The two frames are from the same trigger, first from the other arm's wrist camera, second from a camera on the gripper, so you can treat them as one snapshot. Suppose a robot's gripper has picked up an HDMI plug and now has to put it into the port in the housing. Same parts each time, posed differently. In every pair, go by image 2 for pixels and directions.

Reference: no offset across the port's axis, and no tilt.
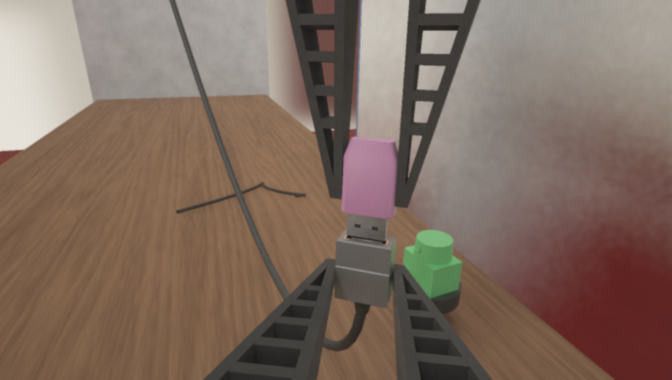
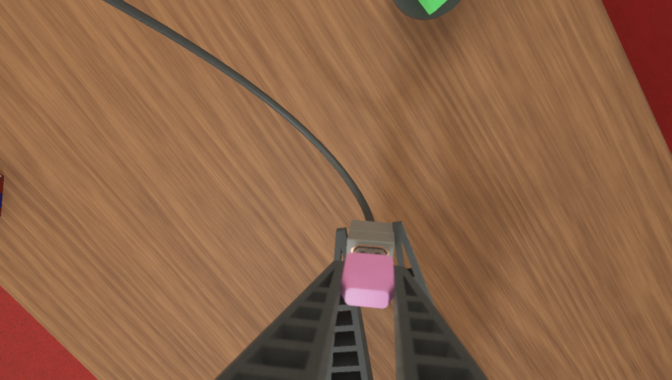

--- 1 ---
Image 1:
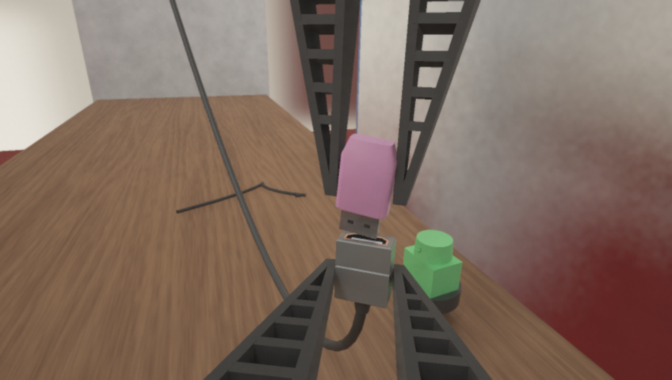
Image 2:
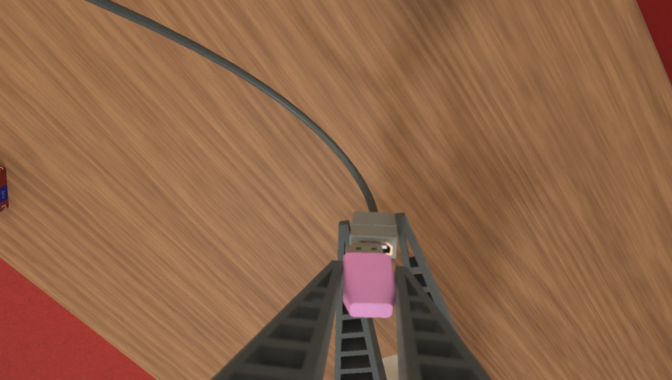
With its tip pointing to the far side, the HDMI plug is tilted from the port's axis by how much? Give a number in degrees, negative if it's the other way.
-6
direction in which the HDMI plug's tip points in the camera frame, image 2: [0.01, -0.49, 0.87]

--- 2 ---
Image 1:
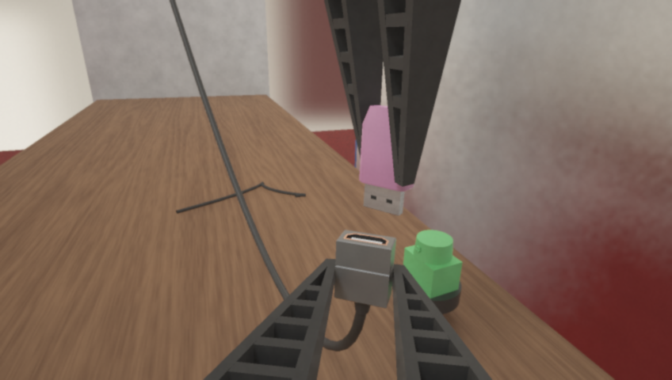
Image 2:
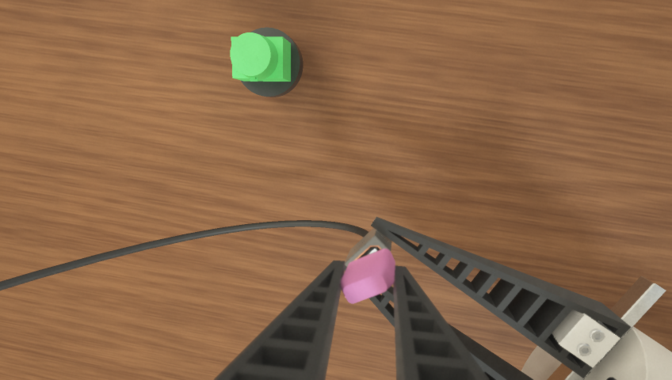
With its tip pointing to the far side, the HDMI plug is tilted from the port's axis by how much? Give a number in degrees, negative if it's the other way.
0
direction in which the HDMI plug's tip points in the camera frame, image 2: [0.17, -0.12, 0.98]

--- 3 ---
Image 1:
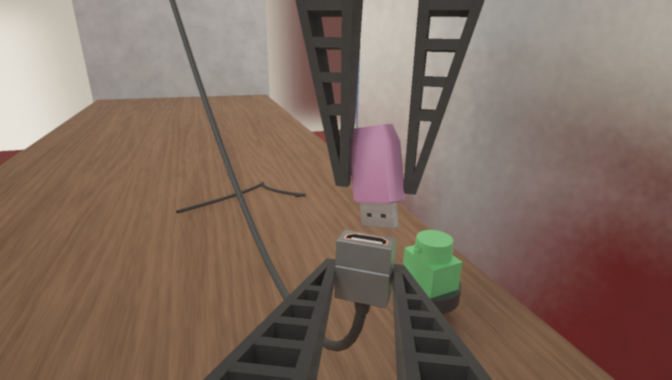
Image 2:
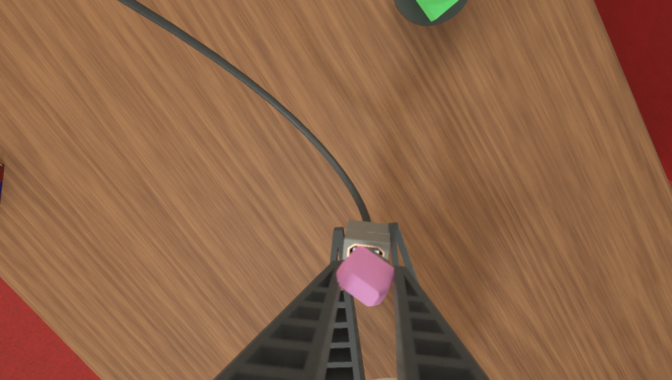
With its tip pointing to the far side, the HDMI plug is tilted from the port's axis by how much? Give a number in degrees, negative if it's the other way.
8
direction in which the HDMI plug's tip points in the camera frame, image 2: [0.28, -0.12, 0.95]

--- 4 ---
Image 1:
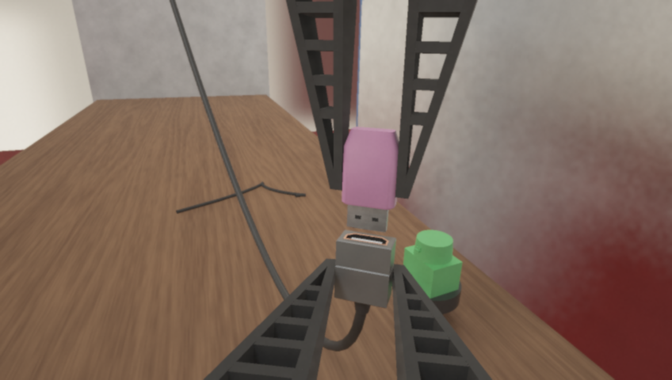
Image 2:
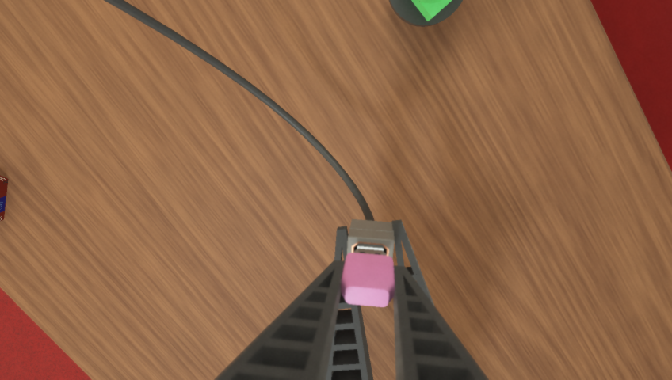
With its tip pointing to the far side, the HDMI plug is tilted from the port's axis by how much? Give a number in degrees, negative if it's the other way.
0
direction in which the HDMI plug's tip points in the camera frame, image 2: [0.11, -0.25, 0.96]

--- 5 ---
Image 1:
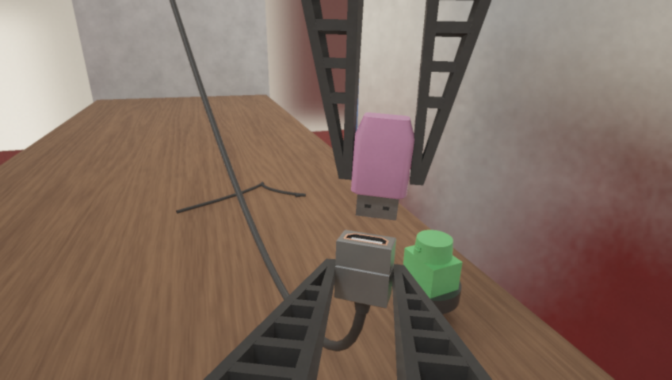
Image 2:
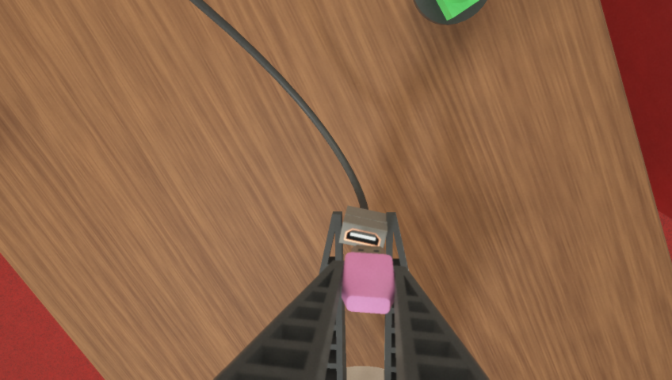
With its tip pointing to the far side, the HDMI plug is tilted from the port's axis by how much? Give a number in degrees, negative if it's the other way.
-7
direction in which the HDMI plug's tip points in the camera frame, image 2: [0.08, -0.39, 0.92]
